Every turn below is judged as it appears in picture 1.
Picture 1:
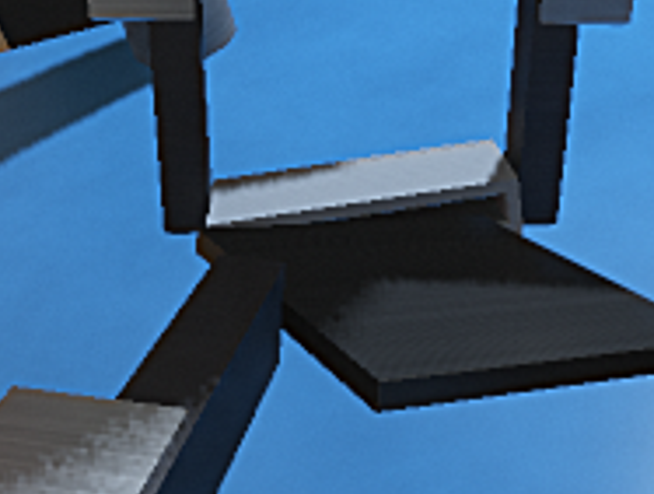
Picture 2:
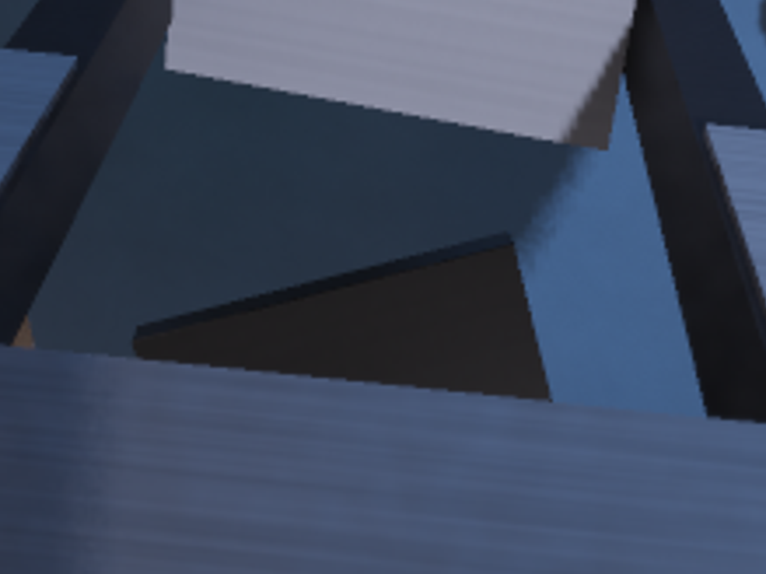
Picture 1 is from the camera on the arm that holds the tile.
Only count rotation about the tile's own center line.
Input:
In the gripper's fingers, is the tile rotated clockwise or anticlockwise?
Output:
anticlockwise
